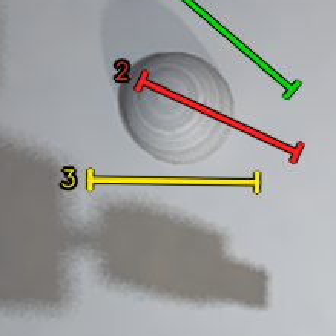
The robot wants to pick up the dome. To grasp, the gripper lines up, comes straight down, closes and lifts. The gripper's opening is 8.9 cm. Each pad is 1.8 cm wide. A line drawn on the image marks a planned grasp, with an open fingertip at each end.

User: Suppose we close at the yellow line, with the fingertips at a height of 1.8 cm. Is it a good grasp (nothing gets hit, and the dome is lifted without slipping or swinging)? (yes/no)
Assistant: no
